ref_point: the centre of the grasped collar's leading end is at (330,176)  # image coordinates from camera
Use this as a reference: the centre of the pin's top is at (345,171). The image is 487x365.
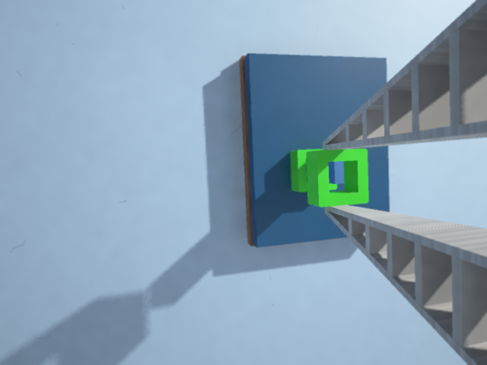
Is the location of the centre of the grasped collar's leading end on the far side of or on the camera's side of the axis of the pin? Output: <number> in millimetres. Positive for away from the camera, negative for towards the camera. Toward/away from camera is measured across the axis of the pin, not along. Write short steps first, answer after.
Leading end at (330,176), pin at (345,171)
Gap along the axis ≈ 4.5 mm
Pushed straight on, it lands at (325,176)
Its miss has a component of 20.0 px towards the camera
Scale that way ≈ 2.02 px/mm
Offset = 20.0 / 2.02 = 9.9 mm
So: -9.9
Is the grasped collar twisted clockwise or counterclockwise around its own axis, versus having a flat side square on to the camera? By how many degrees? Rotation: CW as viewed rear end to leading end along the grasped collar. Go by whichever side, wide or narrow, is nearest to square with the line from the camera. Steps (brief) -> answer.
Across its leading end, its midline runs from (329,150) to (331,202)
Square to the camera, that would run from (332,150) to (328,202)
So it's rolled about 7° counterclockwise
So: 7 degrees counterclockwise
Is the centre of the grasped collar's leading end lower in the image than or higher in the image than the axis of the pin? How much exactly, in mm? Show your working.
Leading end at (330,176), pin at (345,171)
Gap along the axis ≈ 4.5 mm
Pushed straight on, it lands at (325,176)
Its miss has a component of 6.1 px down in the image
Scale that way ≈ 2.23 px/mm
Offset = 6.1 / 2.23 = 2.7 mm
So: 2.7 mm lower
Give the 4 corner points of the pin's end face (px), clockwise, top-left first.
(334,159), (356,158), (356,182), (335,184)
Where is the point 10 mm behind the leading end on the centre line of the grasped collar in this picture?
(343,177)
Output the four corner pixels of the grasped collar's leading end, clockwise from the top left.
(305,151), (352,149), (354,200), (307,204)
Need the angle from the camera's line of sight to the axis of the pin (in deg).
31
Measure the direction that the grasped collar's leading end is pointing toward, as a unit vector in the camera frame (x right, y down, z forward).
[-0.24, -0.04, 0.97]
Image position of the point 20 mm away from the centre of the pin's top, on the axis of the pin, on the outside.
(373,172)
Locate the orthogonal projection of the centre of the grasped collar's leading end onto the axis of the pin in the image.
(351,171)
